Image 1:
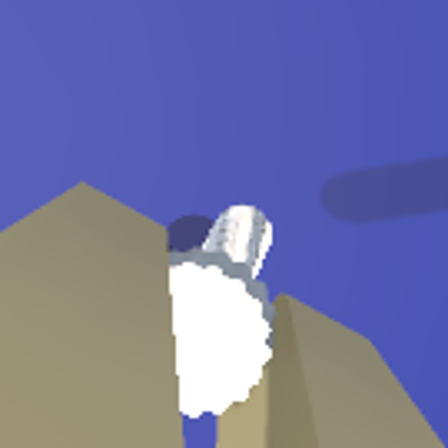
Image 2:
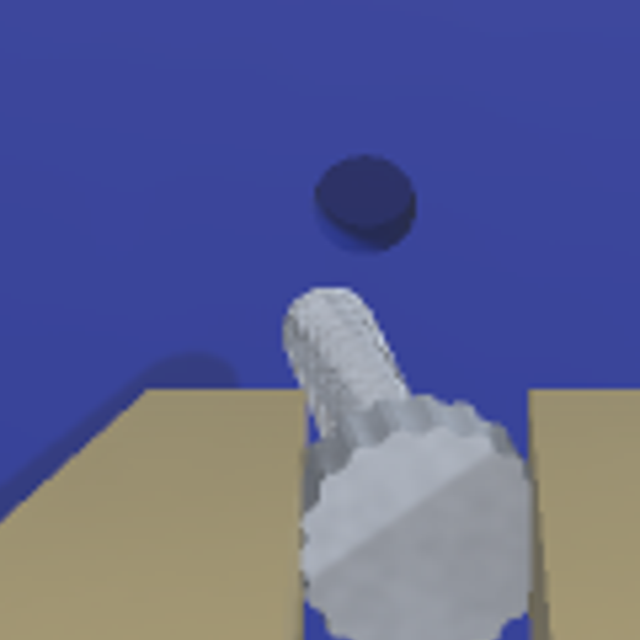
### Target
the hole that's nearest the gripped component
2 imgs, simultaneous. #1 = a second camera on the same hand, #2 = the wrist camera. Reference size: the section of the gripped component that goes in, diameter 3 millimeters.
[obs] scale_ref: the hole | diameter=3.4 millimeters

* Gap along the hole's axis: 3.3 mm

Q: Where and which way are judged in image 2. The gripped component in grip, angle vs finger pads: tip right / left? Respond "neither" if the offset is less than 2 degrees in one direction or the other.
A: Left

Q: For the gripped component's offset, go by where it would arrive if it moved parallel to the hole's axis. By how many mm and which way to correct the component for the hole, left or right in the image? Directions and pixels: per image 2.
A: 1.0 mm right

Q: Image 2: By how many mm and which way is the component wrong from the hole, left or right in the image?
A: 1.0 mm left
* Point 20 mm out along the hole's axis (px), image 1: (194, 402)

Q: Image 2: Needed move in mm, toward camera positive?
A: 3.1 mm

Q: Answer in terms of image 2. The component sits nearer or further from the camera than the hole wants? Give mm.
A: Further, 3.1 mm.

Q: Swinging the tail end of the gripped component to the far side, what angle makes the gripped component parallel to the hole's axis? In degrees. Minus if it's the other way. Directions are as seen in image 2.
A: 0.7

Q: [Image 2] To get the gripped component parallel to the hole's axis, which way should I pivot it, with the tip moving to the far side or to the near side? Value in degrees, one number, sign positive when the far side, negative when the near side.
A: -0.7
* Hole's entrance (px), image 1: (193, 244)
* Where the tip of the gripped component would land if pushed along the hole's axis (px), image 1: (242, 208)
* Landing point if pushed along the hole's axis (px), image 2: (329, 293)
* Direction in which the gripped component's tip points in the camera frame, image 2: [-0.17, -0.27, 0.95]
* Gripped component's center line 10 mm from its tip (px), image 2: (378, 443)
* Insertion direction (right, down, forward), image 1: [0.00, -0.28, 0.96]
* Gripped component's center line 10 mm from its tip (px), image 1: (215, 288)
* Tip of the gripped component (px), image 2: (327, 328)

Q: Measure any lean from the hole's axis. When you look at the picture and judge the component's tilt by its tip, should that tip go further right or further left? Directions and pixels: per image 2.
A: The tip should go further right.

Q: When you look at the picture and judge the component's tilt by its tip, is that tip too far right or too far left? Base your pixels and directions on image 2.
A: The tip is too far left.
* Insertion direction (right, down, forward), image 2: [0.00, -0.28, 0.96]
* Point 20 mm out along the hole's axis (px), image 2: (356, 434)
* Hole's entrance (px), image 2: (364, 205)
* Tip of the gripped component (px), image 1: (243, 231)
